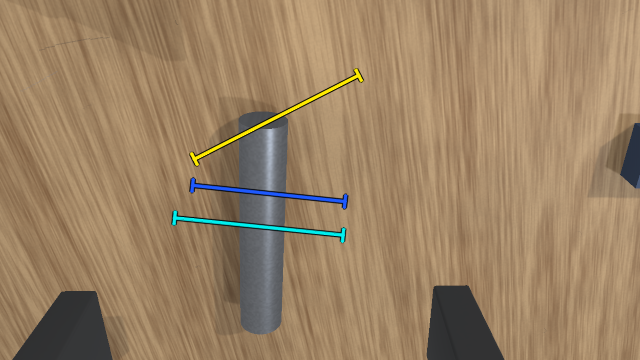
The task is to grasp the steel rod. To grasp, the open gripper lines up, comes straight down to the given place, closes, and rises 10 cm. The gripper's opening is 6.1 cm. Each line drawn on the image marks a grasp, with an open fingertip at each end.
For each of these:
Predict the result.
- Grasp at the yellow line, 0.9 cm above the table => It slips out as the fingers close.
